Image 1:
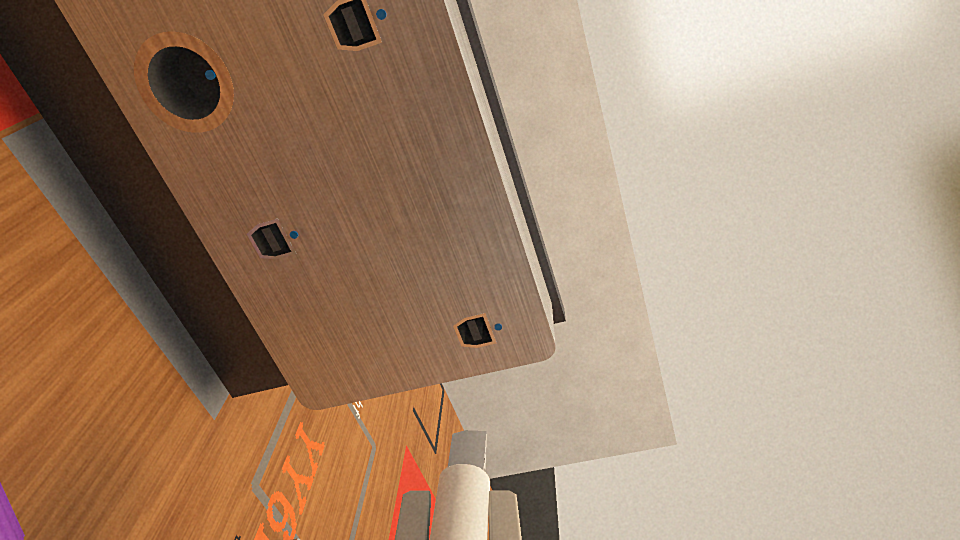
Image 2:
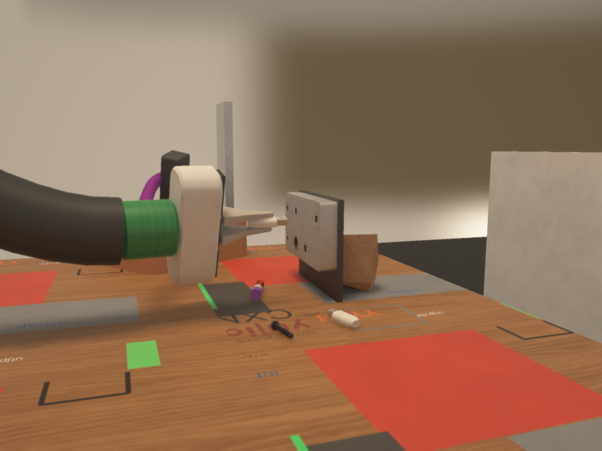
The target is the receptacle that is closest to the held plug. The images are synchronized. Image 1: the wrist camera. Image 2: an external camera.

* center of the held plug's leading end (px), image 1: [469, 443]
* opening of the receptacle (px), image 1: [474, 332]
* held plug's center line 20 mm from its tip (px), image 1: [461, 521]
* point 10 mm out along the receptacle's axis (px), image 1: [471, 355]
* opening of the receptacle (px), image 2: [316, 219]
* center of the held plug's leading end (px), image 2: [286, 221]
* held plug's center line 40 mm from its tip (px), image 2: [249, 222]
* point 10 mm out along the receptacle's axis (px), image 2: [307, 219]
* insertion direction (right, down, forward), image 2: [0.95, -0.04, 0.29]
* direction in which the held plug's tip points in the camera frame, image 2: [0.96, -0.04, 0.28]
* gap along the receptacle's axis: 34.5 mm
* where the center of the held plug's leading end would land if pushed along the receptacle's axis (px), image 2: [317, 219]
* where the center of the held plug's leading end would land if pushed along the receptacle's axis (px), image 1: [478, 346]

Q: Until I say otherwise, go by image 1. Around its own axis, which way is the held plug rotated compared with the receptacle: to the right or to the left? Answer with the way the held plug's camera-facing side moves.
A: right

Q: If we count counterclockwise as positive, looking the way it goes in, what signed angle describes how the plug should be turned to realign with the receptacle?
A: 18°

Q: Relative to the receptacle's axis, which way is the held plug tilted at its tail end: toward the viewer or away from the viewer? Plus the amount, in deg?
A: toward, 1°

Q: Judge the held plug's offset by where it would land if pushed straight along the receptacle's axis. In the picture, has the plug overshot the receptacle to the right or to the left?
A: It has overshot to the right.

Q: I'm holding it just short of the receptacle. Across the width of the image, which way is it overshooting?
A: To the right.

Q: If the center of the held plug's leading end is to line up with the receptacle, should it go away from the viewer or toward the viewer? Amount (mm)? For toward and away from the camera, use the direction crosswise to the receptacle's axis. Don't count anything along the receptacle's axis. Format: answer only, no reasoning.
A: toward, 4.4 mm
